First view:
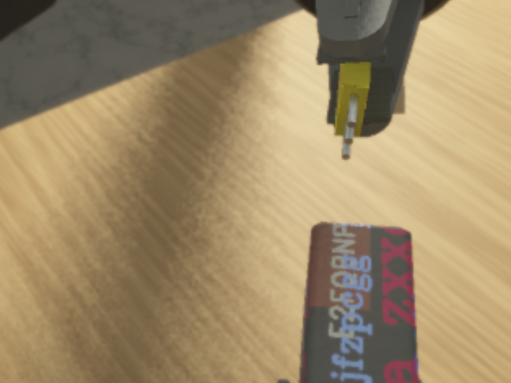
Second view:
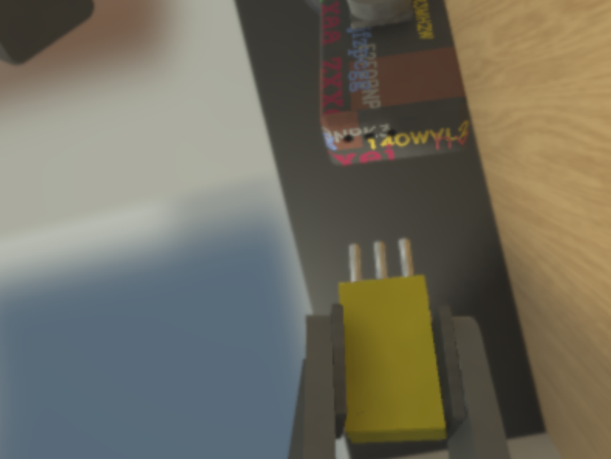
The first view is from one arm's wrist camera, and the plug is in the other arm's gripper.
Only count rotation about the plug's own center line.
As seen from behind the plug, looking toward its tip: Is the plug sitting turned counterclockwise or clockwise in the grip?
Counterclockwise

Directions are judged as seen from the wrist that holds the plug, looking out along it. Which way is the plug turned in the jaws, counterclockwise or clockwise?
Counterclockwise

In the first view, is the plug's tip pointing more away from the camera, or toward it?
Toward
